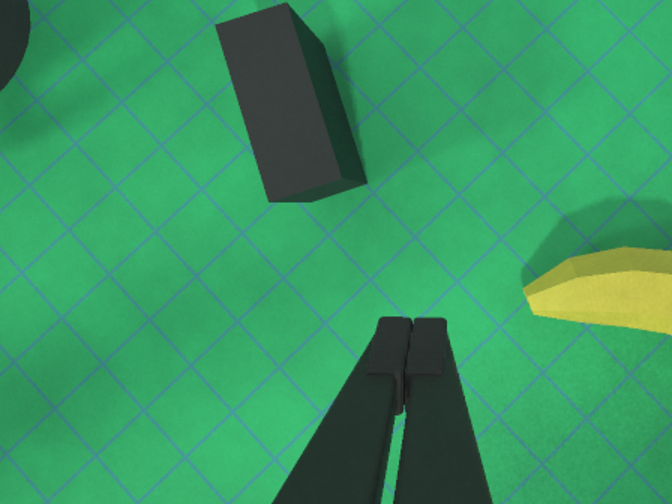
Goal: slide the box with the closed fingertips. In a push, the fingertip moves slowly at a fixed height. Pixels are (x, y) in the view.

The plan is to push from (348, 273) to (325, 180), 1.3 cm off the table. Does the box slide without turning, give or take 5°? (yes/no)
yes
